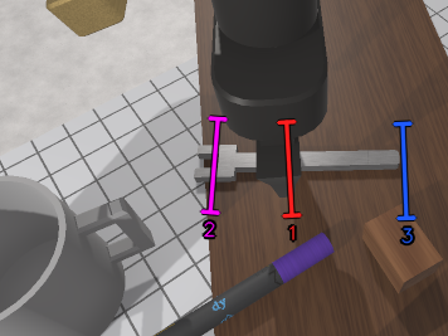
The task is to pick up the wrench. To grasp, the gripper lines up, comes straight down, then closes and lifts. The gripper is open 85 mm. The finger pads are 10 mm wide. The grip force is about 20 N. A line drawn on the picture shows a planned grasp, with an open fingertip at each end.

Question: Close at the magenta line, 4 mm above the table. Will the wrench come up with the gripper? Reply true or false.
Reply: true
